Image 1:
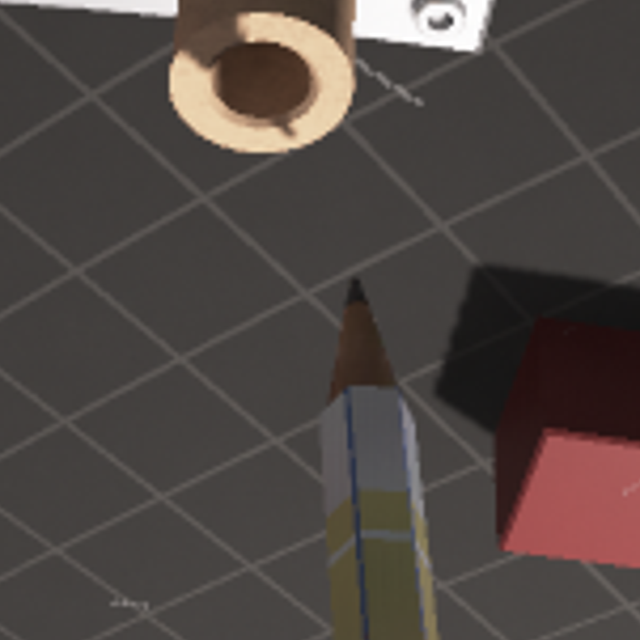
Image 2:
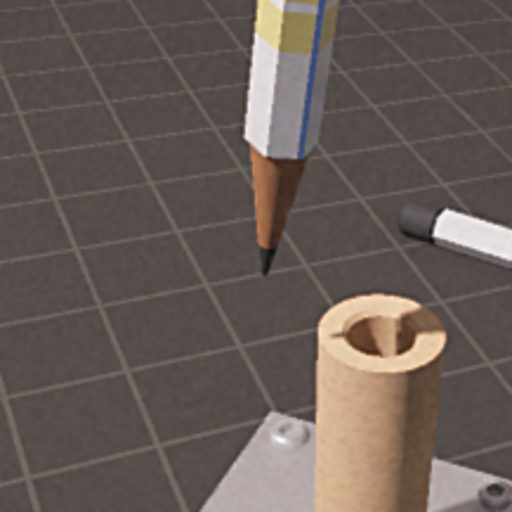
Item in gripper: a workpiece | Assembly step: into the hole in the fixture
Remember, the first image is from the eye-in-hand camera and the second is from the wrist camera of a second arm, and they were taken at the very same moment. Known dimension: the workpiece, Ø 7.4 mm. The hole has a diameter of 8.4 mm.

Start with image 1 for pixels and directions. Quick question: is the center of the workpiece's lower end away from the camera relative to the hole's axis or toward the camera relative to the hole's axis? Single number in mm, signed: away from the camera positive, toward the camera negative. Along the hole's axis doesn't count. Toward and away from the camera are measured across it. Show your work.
Image 1: leading end at (354,280), hole at (261,84)
Image 2: leading end at (264,273), hole at (382,332)
Let g be the gap along the axis, d the offset away from image 1's camera, and s the offset to the right in image 1
s ≈ 8.4 mm
In image 1 it looks 16.0 mm out along the axis: 0.63 g + 0.78 d - 0.03 s = 16.0
In image 2 it looks -13.3 mm across the axis (right is positive): -0.98 d - 0.22 s = -13.3
Solving: g = 11.3 mm, d = 11.7 mm
Answer: 11.7

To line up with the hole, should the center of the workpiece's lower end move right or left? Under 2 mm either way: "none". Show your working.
Leading end at (354,280), hole at (261,84)
Gap along the axis ≈ 11.3 mm
Pushed straight in, it lands at (356,190)
Its miss has a component of 99.2 px right
Scale that way ≈ 11.87 px/mm
Offset = 99.2 / 11.87 = 8.4 mm
Answer: left

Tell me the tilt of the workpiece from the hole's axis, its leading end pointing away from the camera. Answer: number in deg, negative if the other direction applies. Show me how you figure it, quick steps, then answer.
Leading end at (354,280)
30 mm back along its center line: (376,528)
If it were straight, that would be at (351,562)
The difference has a component of 32.2 px toward the camera
At about 8.34 px/mm, that's 32.2 / 8.34 = 3.9 mm
Its rear end leans asin(3.9 / 30) = 7° that way, so its leading end points away from the camera
Answer: 7

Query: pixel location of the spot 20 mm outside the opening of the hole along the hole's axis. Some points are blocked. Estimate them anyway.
(250,247)

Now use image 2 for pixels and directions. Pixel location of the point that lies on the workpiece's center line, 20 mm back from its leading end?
(284,119)

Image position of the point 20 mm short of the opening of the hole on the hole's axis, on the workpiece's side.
(390,187)

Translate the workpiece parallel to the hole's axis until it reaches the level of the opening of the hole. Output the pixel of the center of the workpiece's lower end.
(265,354)

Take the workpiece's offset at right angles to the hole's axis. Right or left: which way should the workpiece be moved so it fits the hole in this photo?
right
